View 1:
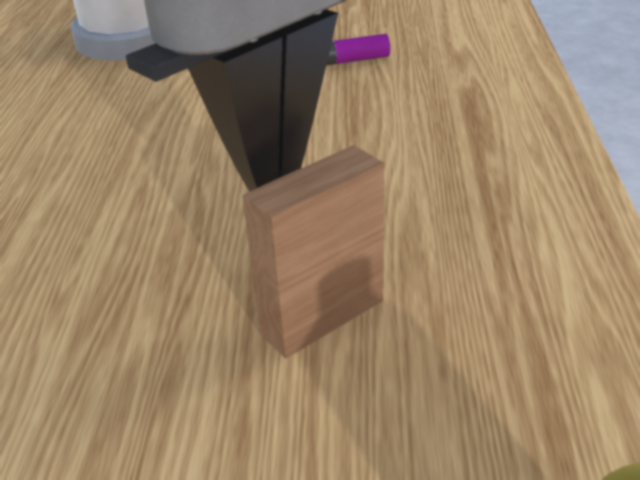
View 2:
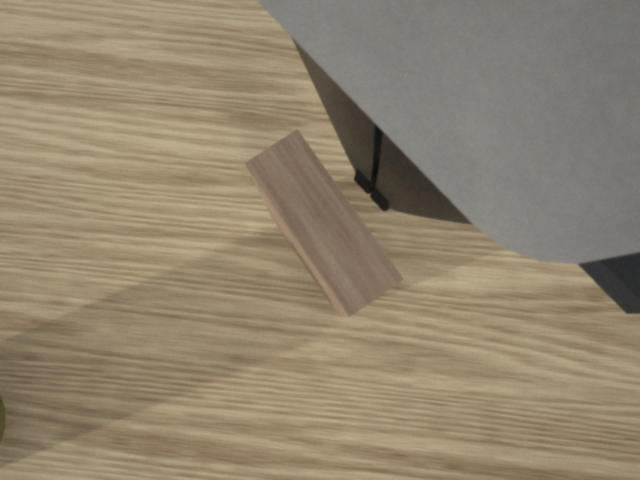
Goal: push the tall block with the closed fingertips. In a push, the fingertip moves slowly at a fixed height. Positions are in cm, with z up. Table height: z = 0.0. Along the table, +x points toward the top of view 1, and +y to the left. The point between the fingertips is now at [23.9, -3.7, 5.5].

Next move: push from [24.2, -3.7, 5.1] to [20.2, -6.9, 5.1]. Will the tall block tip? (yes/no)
yes
